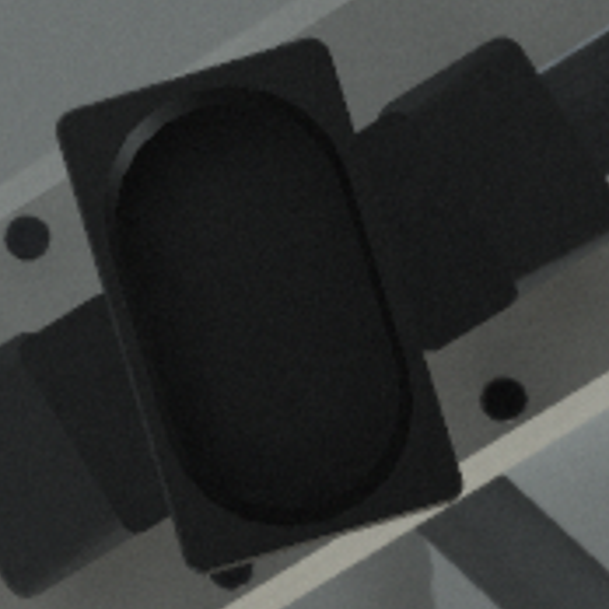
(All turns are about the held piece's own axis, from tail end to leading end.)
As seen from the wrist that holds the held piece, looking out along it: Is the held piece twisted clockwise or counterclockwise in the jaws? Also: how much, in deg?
15° counterclockwise
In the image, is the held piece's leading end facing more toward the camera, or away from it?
toward
